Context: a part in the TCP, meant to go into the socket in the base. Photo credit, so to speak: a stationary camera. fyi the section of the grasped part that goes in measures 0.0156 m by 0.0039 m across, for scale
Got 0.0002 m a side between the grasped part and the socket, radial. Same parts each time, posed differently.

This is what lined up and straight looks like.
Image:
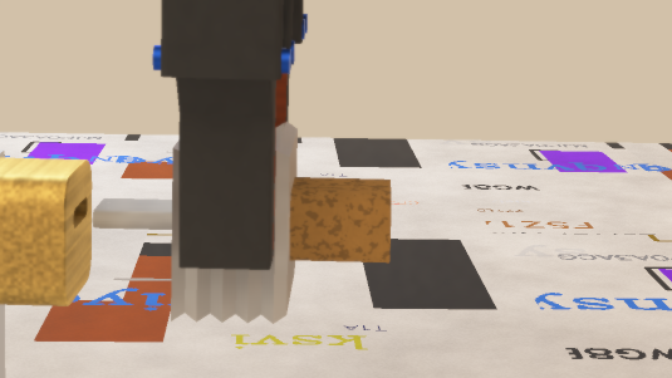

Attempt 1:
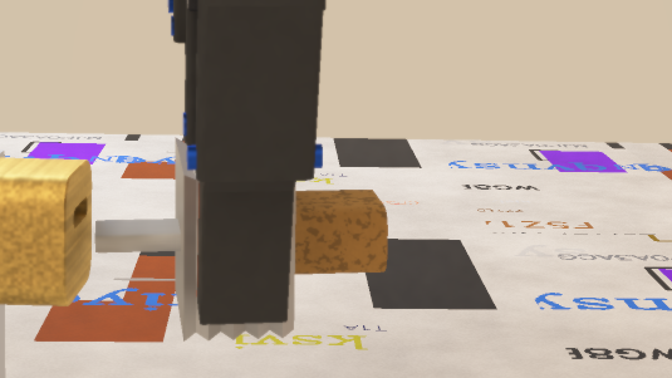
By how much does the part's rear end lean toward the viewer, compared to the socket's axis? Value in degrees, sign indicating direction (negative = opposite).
-9

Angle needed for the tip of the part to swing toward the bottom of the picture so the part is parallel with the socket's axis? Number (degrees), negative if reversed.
-3

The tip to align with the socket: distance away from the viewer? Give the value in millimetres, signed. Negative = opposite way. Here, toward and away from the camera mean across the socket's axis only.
-5.5

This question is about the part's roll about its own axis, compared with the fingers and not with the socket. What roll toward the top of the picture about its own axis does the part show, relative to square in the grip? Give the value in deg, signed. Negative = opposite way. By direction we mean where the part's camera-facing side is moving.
13

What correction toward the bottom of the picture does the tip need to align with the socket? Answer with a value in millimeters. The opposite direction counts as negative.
-4.9
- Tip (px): (95, 236)
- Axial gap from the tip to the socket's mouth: 2.3 mm

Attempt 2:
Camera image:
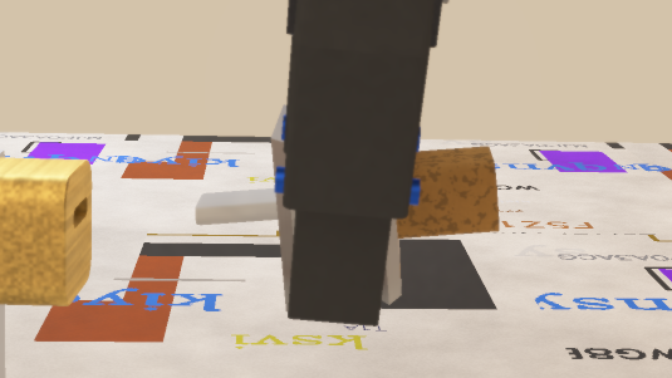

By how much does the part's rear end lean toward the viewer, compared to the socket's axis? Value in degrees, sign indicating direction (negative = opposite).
2

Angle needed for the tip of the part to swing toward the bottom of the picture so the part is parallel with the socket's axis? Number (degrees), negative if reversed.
-6

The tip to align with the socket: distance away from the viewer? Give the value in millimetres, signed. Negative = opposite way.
3.9

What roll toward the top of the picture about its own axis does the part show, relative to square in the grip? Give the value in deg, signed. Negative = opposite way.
25

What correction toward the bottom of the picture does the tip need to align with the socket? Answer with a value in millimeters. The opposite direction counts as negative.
1.3
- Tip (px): (199, 209)
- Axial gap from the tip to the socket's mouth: 25.0 mm

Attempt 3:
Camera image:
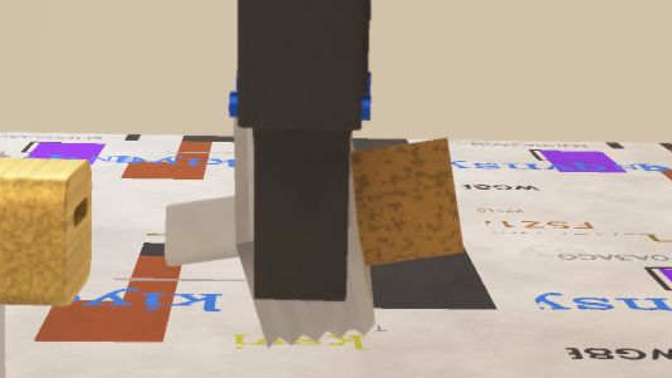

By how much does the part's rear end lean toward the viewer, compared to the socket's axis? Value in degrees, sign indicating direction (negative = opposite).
4

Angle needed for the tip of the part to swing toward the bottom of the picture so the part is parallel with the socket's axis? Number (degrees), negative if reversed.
-10

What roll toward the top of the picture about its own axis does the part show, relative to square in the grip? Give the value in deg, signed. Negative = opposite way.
-29

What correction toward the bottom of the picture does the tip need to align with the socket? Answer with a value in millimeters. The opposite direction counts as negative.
-4.4
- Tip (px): (167, 235)
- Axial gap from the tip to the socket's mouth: 18.1 mm

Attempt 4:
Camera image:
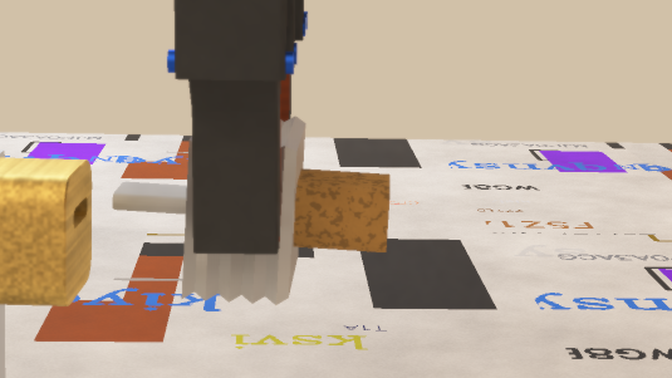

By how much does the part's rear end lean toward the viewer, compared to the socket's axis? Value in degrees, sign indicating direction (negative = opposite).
0

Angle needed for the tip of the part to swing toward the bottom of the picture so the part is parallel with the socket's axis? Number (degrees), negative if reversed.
2

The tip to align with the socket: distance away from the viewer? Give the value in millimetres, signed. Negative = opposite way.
-24.5

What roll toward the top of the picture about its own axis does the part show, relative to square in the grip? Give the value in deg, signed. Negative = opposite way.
0

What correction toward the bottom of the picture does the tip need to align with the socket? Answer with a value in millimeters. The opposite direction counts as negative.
3.8
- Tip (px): (118, 195)
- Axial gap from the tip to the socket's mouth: 3.9 mm

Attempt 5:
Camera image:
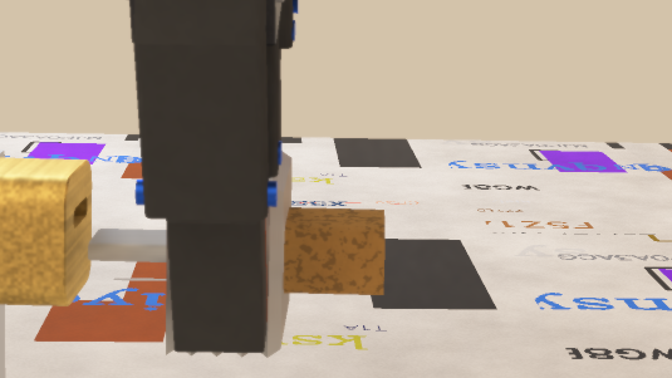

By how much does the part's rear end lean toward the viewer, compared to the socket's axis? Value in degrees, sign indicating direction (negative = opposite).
0

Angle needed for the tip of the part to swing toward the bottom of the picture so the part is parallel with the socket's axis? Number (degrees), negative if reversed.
0

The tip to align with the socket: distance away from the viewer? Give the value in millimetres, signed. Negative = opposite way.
-2.0

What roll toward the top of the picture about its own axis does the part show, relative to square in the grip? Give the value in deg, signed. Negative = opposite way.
18

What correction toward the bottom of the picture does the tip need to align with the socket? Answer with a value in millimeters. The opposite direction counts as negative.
-6.5
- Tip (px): (93, 244)
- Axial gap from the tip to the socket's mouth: 2.7 mm

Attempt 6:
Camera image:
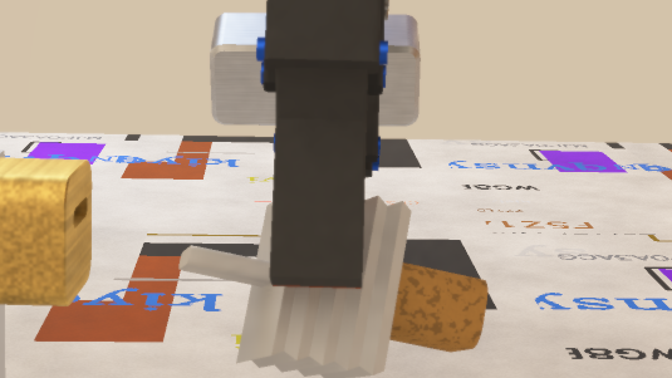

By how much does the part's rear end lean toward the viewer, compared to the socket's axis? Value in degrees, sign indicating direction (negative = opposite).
-13

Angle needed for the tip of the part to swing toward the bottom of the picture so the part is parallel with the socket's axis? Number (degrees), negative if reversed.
10

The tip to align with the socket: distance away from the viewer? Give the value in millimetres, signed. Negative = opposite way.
8.9

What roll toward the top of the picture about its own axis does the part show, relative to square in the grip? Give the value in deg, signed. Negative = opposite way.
-2

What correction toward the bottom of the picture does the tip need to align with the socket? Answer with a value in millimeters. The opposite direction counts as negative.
-8.7
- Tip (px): (184, 257)
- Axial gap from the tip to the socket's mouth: 22.9 mm

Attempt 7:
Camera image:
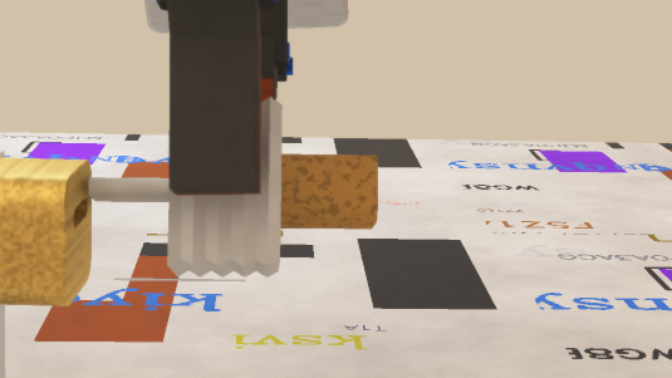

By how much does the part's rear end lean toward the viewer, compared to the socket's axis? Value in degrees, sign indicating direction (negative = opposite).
-3

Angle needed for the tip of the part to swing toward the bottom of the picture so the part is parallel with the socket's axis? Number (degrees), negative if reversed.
-1

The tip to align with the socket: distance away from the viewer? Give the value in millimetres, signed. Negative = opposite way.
-9.6

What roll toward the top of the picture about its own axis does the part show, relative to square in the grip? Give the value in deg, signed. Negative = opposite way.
-2

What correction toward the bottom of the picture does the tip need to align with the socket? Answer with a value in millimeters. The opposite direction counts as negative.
4.8
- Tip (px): (92, 189)
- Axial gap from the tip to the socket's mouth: 0.6 mm
